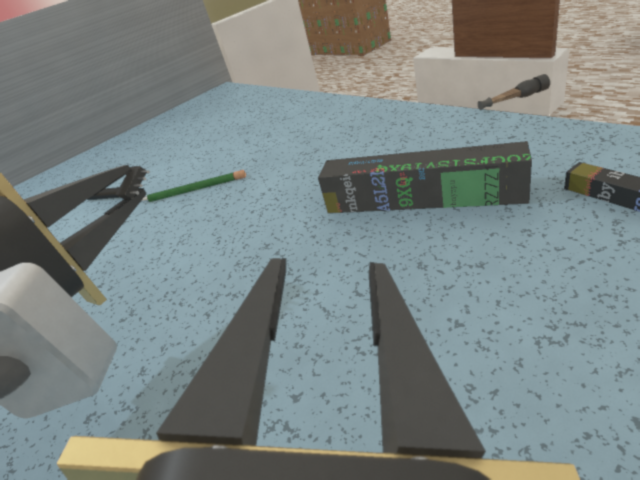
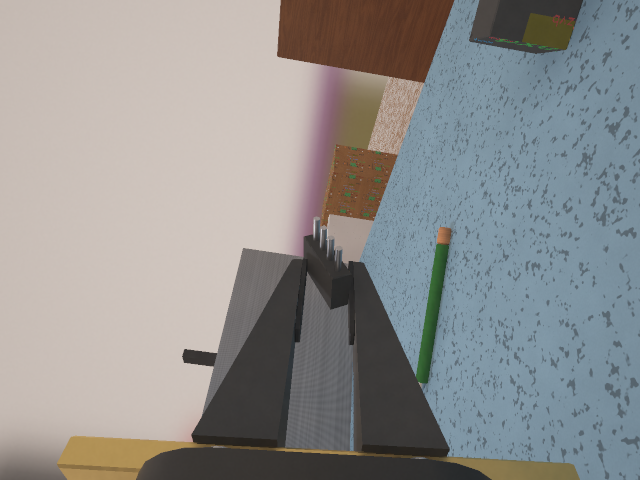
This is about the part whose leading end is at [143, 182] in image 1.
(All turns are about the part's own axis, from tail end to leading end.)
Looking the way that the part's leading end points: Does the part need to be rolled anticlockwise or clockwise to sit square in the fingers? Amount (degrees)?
26° anticlockwise
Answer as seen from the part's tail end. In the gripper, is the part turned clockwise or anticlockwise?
clockwise
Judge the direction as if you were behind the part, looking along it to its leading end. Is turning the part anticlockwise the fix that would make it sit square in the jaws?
yes
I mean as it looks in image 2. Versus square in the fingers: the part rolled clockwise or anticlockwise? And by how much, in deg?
26° anticlockwise
